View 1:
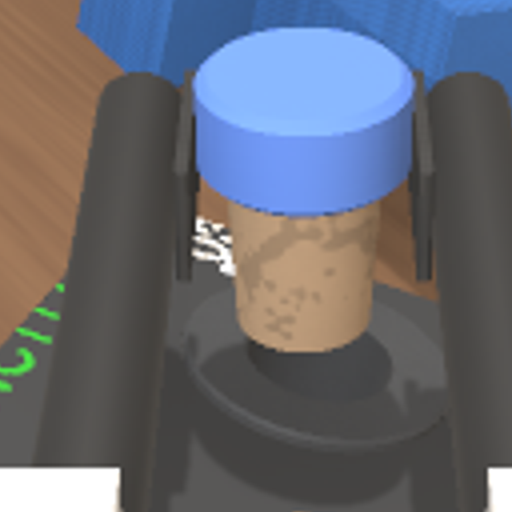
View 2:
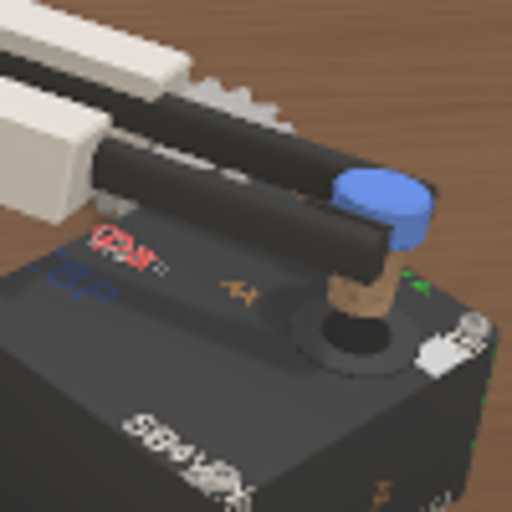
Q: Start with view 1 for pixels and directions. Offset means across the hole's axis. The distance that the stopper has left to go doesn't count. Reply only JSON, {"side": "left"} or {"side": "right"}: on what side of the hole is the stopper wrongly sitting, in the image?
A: {"side": "left"}
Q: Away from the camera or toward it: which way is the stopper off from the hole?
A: toward
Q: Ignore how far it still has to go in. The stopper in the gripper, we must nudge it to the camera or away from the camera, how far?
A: Away from the camera, 1.8 mm.
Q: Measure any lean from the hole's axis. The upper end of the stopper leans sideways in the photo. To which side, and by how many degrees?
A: Left, 11°
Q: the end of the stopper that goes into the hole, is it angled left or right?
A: right
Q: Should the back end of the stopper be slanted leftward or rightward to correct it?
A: It should be slanted rightward.
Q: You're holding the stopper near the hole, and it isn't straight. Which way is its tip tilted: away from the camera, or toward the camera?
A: away
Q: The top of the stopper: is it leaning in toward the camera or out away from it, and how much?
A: In toward the camera, 3 degrees
